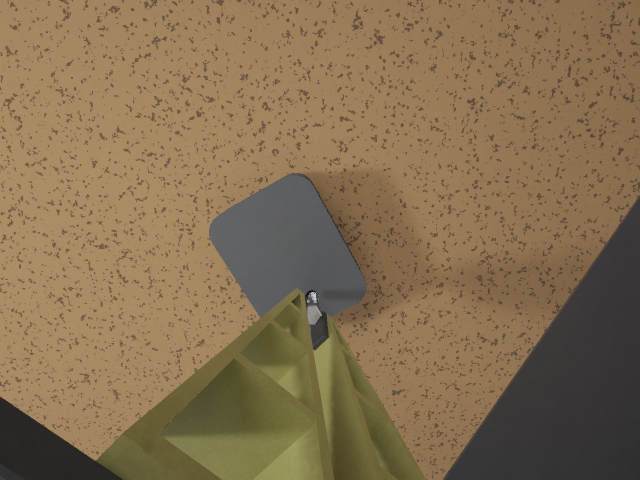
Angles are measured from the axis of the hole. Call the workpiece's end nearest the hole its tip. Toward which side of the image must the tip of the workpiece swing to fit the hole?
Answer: Left
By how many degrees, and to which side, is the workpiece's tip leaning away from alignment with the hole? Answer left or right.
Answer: 4 degrees, right
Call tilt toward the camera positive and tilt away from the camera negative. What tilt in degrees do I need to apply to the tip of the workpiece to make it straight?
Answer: +4°
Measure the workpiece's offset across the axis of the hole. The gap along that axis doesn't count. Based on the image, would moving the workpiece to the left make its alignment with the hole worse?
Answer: No
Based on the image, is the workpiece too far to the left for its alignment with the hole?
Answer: No
